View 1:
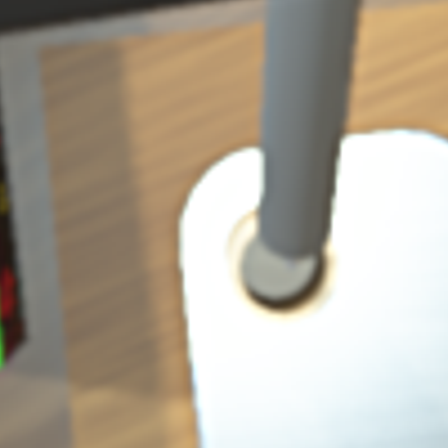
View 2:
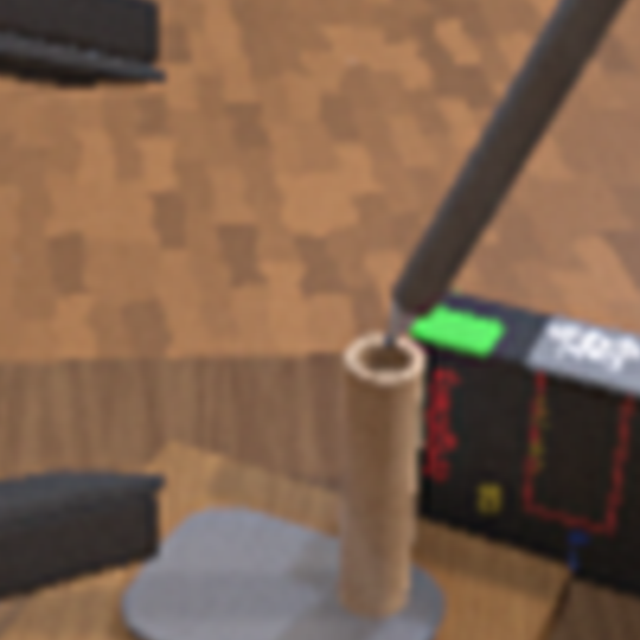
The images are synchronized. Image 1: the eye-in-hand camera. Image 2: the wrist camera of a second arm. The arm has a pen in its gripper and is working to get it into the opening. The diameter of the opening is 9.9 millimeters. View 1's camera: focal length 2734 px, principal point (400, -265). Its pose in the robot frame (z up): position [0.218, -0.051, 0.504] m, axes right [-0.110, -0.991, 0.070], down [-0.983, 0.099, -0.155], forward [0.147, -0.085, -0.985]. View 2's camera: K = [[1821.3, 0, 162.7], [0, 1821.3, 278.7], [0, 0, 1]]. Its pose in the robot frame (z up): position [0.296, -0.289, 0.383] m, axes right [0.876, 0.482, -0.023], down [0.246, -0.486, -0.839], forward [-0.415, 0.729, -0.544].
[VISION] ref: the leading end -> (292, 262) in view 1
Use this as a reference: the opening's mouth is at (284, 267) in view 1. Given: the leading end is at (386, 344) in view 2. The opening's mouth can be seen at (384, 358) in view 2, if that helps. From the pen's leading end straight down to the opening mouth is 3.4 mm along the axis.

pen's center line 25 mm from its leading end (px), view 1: (299, 170)
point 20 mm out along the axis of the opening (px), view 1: (289, 275)
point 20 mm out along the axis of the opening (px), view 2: (390, 256)
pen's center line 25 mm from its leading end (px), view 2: (448, 242)
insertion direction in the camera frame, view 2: [0.02, 0.84, 0.54]
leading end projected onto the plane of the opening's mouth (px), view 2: (385, 361)
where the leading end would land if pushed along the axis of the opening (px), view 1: (291, 261)
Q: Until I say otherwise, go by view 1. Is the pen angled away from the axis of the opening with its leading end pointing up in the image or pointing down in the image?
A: down
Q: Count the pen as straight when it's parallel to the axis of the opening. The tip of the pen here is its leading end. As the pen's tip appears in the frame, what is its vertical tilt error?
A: Tip tilted down
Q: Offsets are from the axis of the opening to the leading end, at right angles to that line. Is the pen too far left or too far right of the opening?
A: right
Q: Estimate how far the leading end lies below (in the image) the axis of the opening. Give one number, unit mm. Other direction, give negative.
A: -0.6
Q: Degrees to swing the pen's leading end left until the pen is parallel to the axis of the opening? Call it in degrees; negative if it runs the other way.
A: 0
